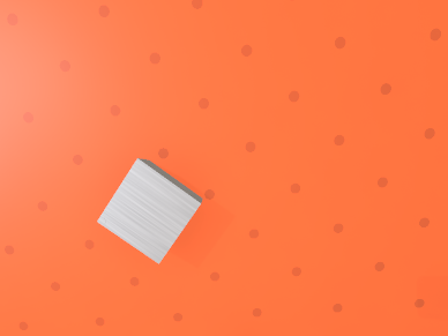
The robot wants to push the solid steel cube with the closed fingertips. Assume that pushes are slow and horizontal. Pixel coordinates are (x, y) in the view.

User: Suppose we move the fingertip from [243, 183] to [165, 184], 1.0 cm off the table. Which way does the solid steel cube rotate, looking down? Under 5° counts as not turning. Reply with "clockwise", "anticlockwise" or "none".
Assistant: anticlockwise
